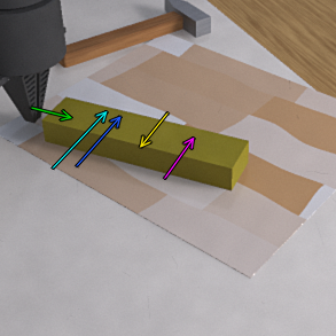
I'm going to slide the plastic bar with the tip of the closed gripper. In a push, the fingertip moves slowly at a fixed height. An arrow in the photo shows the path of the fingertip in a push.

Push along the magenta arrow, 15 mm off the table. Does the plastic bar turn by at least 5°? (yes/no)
yes

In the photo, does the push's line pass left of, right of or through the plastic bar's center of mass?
Right of it

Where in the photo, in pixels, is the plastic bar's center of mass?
[143, 141]

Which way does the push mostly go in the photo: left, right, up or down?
up

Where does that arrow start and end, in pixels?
From [164, 178] to [193, 138]
